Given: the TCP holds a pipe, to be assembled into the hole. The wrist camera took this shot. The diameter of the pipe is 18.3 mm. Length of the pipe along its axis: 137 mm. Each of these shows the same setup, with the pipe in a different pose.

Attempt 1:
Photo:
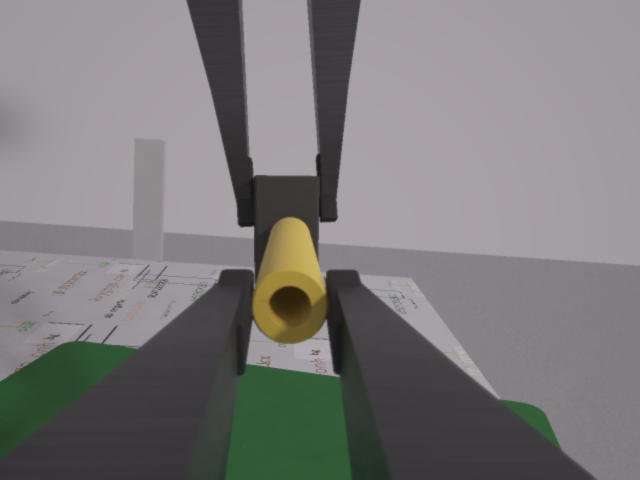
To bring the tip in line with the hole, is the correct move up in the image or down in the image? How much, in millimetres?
0 mm
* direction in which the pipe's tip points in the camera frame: [-0.05, -0.12, 0.99]

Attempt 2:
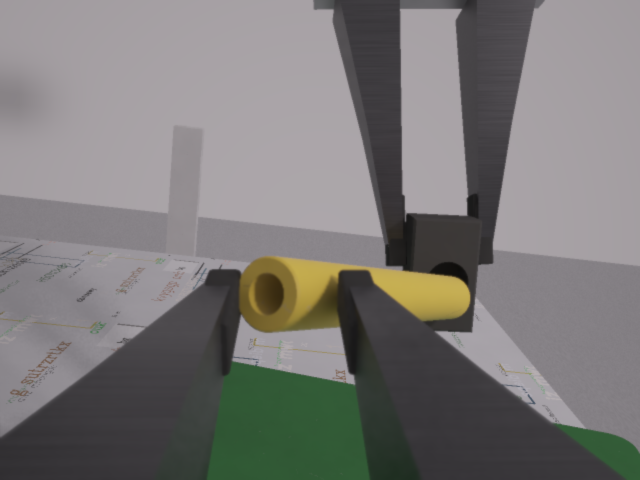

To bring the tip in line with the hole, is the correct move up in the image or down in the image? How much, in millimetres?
5 mm up
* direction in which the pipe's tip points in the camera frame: [0.50, 0.09, 0.86]

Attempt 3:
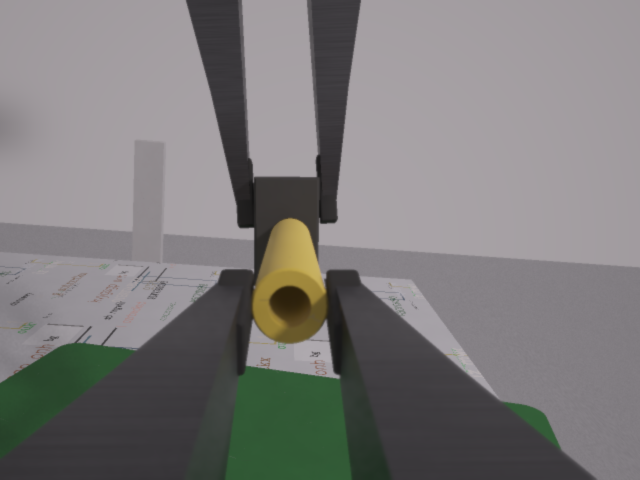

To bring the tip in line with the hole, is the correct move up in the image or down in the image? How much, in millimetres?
0 mm
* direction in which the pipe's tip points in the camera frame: [-0.05, -0.12, 0.99]

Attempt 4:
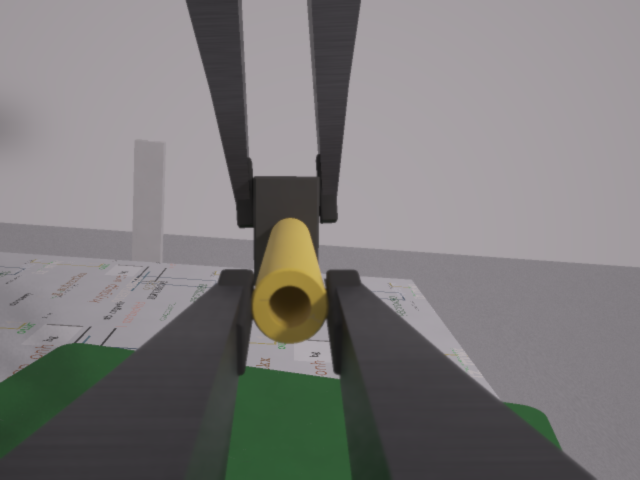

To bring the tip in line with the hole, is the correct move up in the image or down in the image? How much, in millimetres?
0 mm
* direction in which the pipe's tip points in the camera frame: [-0.05, -0.12, 0.99]

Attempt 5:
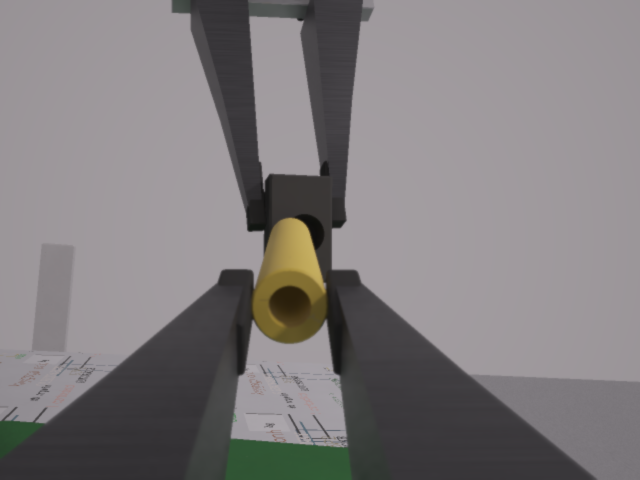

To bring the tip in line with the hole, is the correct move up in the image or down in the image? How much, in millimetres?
2 mm up
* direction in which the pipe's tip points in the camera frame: [-0.05, -0.12, 0.99]

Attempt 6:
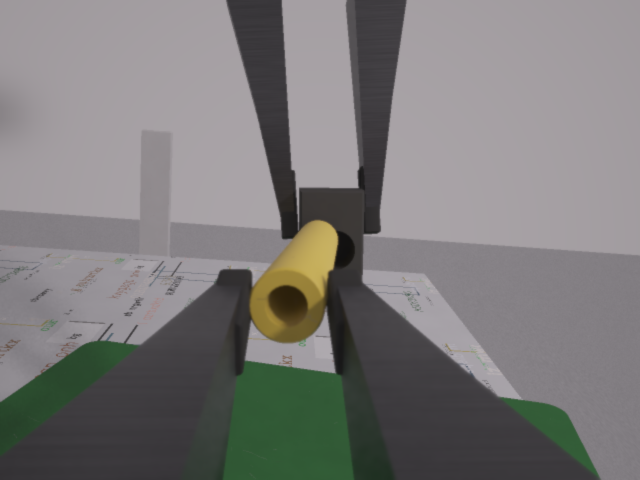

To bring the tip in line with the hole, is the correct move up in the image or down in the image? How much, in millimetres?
5 mm down
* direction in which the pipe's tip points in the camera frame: [0.05, -0.11, 0.99]

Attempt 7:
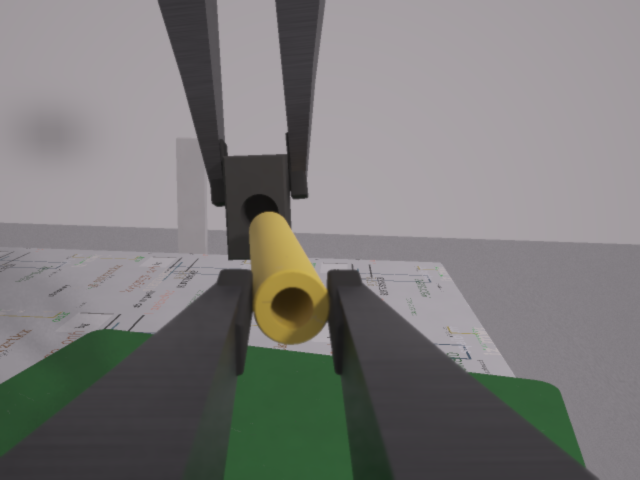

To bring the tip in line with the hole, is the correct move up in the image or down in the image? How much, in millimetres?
7 mm up
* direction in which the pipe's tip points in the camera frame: [-0.12, -0.14, 0.98]
